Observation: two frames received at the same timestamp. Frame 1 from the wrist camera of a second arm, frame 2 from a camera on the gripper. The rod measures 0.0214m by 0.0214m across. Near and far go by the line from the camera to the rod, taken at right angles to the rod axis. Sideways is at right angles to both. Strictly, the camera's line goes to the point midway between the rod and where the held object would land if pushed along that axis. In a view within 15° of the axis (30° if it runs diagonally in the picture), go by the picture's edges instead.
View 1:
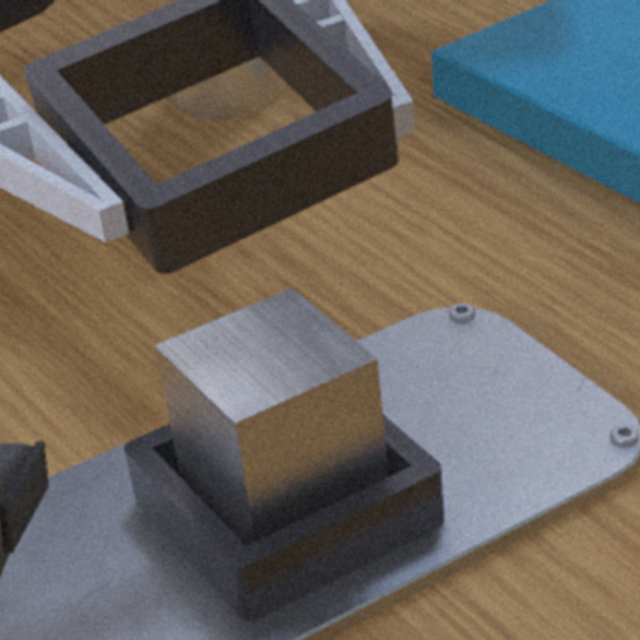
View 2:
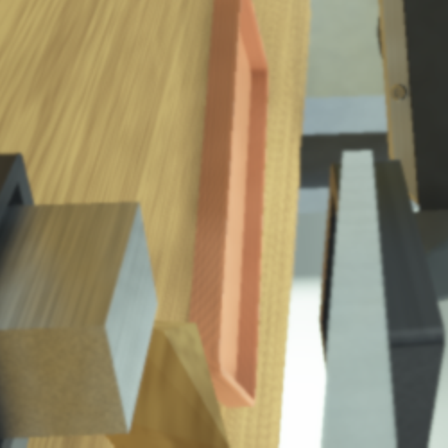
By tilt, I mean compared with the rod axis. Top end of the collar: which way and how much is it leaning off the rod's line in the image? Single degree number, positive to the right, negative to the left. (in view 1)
-3°
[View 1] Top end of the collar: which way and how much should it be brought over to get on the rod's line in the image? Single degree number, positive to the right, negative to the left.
3°
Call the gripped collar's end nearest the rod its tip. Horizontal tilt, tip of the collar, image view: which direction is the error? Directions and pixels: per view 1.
Right
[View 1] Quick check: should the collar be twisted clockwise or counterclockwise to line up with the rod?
counterclockwise
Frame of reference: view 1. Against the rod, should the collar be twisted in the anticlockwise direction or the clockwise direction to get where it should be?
anticlockwise
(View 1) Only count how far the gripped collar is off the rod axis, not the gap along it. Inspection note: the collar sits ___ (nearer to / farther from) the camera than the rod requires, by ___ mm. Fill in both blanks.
Farther from, 3 mm
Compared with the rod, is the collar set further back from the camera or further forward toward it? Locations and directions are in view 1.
Further back
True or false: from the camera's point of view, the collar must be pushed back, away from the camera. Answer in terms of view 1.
False
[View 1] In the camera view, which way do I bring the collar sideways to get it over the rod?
To the right
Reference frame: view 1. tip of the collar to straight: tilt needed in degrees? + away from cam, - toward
-10°
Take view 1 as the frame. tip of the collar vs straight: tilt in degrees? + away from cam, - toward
+10°
